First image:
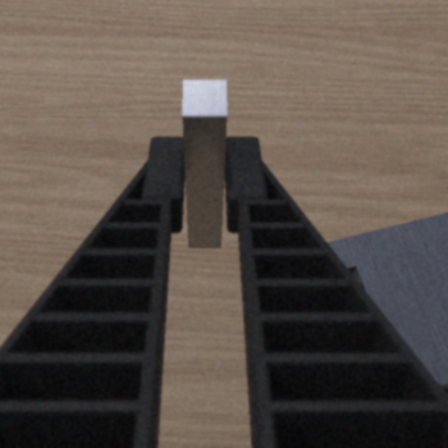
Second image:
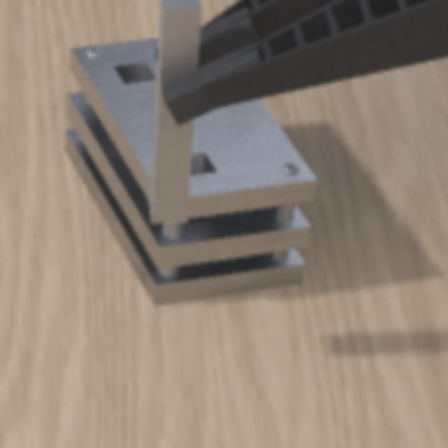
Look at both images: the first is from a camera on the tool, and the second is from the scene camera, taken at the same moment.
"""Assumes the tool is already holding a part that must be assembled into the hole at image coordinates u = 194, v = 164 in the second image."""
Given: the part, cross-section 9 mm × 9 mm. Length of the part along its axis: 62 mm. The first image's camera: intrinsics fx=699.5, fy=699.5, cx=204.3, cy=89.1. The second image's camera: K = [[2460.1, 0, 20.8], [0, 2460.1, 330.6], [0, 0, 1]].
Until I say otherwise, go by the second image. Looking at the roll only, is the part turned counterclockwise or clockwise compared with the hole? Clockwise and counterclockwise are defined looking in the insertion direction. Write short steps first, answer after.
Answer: Across its tip, its midline runs from (150, 213) to (185, 212)
Matched to the hole, that would run from (151, 215) to (184, 210)
So it's rolled about 14° clockwise
Answer: Clockwise
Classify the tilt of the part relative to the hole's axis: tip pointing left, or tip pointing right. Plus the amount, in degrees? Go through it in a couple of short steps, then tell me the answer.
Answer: Tip at (168, 212)
50 mm back along its center line: (178, 44)
If it were straight, that would be at (184, 44)
The difference has a component of 5.8 px left
At about 4.09 px/mm, that's 5.8 / 4.09 = 1.4 mm
Its back end leans asin(1.4 / 50) = 2° that way, so its tip points right
Answer: 2° right
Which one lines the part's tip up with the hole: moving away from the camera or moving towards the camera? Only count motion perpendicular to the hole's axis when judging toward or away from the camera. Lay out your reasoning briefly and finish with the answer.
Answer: The second image: tip at (168, 212), hole at (194, 164)
The first image: tip at (204, 232), hole at (345, 287)
Let g be the gap along the axis, d the offset away from the second image's camera, and s the offset to the right in the second image
s ≈ -5.6 mm
In the second image it looks -13.0 mm out along the axis: 0.84 g + 0.54 d = -13.0
In the first image it looks -39.6 mm across the axis (right is positive): 0.93 d + 0.36 s = -39.6
Solving: g = 10.5 mm, d = -40.4 mm
Answer: Away
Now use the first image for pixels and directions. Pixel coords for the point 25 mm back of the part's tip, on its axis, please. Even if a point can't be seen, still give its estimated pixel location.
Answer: (204, 187)
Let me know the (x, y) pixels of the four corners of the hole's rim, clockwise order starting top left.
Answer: (322, 274), (356, 266), (369, 300), (334, 309)
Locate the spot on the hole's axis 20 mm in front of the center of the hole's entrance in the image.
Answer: (358, 259)
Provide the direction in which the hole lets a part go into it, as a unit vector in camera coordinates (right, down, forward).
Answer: [0.00, 0.58, 0.81]
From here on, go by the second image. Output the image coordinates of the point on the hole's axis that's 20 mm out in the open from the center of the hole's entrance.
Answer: (200, 101)
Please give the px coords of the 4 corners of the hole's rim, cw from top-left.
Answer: (170, 156), (205, 152), (218, 172), (182, 176)
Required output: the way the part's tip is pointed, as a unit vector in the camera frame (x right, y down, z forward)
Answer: [-0.02, 0.80, 0.60]
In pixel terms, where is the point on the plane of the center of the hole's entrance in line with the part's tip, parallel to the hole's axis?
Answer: (164, 246)
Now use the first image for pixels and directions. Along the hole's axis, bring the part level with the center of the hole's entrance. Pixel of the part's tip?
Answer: (204, 248)
